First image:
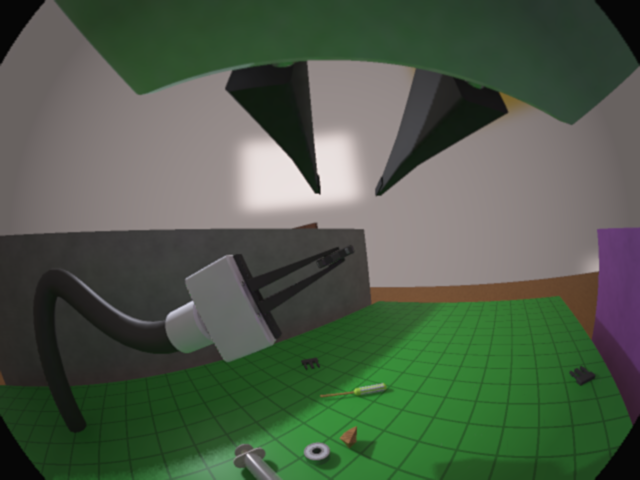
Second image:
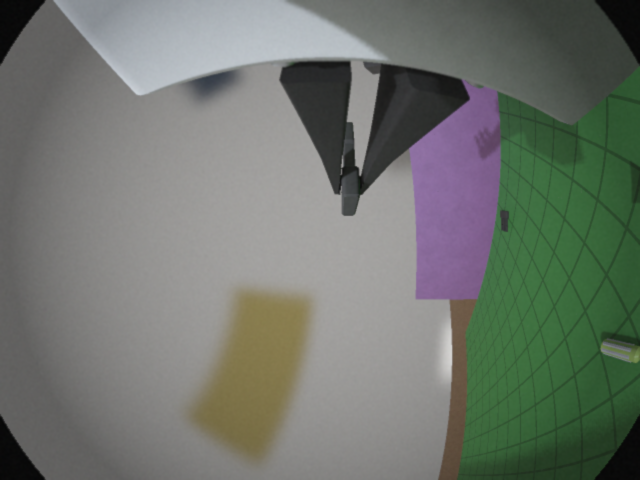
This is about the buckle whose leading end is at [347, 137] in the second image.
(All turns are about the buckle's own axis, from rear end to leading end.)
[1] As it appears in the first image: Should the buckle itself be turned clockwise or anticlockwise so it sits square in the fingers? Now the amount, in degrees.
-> Anticlockwise, 2 degrees
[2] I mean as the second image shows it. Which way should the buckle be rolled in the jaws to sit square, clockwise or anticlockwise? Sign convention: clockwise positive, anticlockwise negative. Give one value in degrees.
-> 2
